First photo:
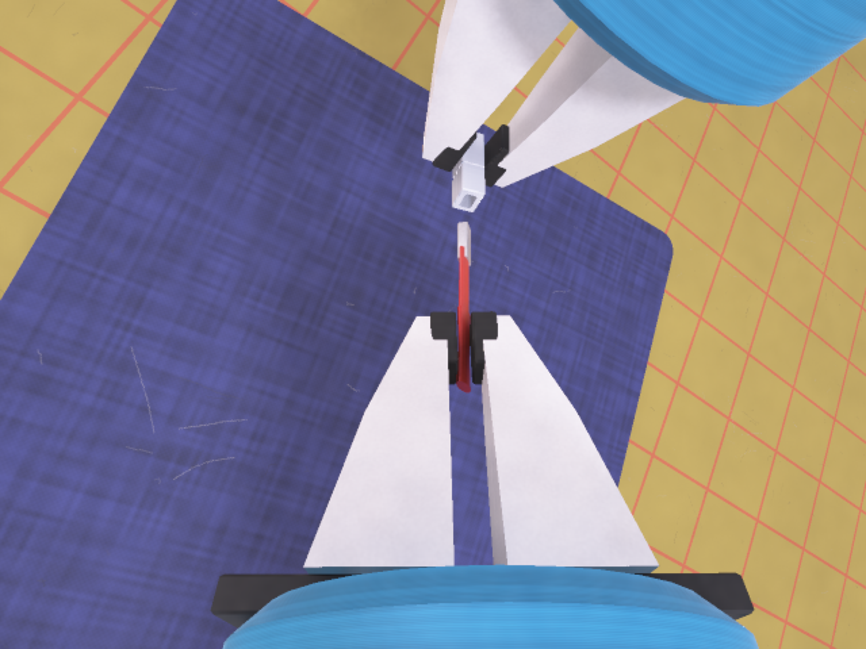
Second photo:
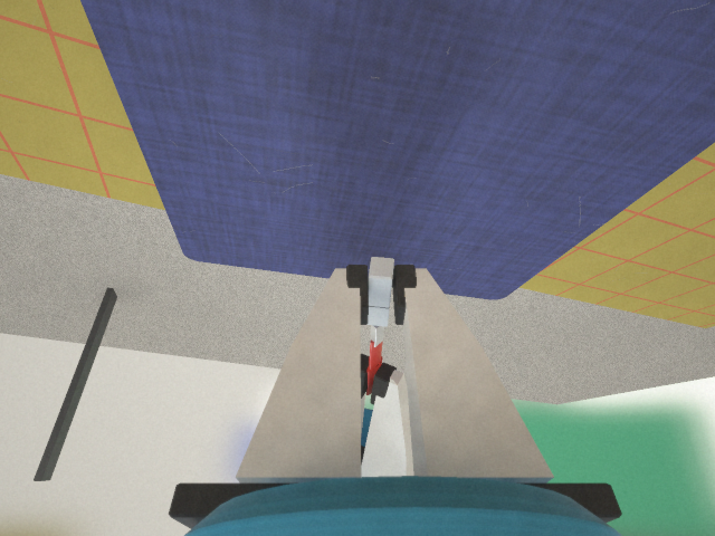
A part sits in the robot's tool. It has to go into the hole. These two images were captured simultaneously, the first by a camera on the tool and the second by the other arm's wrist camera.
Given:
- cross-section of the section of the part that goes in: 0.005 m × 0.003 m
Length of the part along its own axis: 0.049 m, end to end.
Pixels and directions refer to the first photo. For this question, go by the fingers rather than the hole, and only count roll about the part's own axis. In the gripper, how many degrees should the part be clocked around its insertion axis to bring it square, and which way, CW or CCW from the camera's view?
17.0° CW

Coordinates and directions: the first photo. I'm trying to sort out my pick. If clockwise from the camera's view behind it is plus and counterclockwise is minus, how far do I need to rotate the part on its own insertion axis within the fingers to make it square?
17.0°

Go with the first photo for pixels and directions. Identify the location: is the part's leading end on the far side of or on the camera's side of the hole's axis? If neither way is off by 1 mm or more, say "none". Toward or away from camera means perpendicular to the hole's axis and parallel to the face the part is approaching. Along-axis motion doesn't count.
Far side

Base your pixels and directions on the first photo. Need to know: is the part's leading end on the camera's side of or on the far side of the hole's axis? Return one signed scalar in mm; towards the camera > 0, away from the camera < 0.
-2

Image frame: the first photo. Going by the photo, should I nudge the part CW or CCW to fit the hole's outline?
Nudge it 35.6° CW.

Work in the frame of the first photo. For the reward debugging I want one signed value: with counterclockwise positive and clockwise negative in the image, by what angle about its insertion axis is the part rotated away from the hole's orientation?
35.6°
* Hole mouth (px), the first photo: (468, 201)
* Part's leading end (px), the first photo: (464, 227)
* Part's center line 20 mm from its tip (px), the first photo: (464, 286)
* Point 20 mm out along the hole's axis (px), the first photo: (467, 258)
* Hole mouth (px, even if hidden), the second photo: (378, 315)
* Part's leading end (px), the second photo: (377, 322)
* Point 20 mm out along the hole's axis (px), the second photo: (375, 348)
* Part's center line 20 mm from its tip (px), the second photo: (375, 352)
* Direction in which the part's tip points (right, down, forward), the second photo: [0.01, -0.70, -0.71]
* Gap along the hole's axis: 7 mm
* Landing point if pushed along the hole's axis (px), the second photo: (378, 309)
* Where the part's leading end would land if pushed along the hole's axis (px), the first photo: (464, 206)
